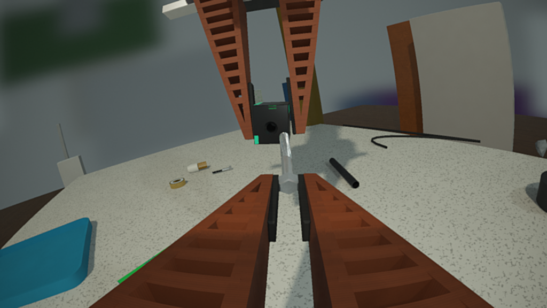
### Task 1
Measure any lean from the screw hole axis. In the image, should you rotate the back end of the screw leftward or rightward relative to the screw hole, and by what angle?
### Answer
Leftward, 6.1°

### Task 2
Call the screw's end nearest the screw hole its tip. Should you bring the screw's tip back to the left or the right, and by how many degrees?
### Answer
The right, 6.1°

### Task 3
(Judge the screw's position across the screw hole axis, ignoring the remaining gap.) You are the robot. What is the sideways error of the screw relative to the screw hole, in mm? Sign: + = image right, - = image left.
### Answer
+6.3 mm

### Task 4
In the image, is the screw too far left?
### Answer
No

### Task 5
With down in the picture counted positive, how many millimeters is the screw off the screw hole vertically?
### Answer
2.1 mm

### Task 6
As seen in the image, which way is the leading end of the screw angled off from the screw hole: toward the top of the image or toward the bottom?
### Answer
top
